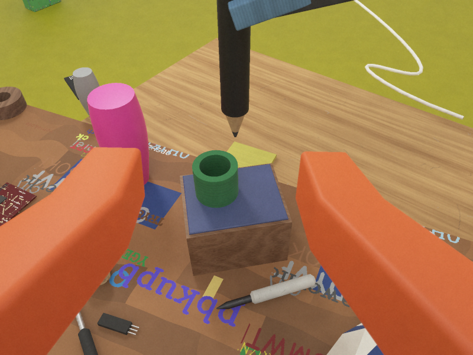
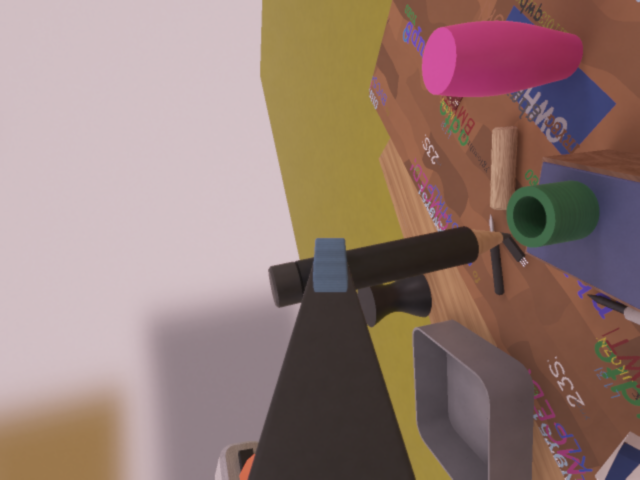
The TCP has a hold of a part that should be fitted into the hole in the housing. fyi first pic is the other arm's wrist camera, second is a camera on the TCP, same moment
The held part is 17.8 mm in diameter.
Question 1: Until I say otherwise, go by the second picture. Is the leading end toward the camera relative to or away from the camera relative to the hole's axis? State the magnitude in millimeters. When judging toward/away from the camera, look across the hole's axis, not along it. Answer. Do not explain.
toward, 13.5 mm
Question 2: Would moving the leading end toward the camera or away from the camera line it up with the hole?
away
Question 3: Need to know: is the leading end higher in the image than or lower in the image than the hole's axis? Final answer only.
lower
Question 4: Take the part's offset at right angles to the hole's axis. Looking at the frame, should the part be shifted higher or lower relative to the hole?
Higher
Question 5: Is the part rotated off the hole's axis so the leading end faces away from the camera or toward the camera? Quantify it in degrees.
toward, 1 deg
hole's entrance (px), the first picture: (215, 165)
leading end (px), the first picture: (235, 136)
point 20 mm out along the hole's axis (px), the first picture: (213, 144)
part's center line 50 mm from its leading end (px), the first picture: (234, 74)
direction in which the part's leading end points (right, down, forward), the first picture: [0.00, 0.67, 0.74]
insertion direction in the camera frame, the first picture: [0.01, 0.70, 0.71]
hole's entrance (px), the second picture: (528, 217)
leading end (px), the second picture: (509, 235)
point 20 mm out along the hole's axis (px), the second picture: (497, 222)
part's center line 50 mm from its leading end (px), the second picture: (417, 255)
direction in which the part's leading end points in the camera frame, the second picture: [0.96, -0.19, 0.22]
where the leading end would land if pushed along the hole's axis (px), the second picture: (552, 227)
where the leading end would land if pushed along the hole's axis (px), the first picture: (236, 163)
